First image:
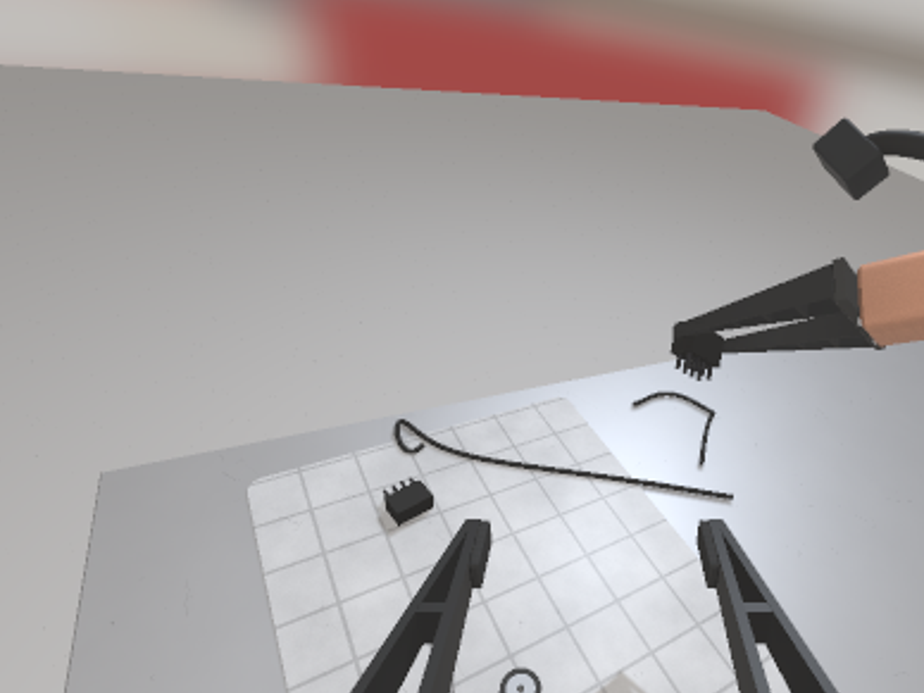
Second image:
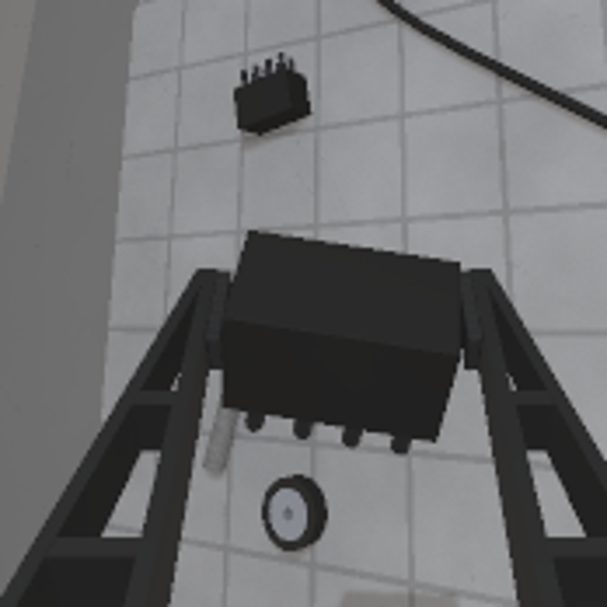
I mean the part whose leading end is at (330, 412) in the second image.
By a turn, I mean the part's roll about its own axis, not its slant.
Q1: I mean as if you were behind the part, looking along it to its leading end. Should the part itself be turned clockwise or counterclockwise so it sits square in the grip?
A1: Counterclockwise
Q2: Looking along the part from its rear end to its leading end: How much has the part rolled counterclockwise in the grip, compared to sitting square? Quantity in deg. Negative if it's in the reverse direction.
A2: -7
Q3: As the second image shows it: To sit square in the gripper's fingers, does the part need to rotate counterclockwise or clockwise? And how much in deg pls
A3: Counterclockwise, 7°
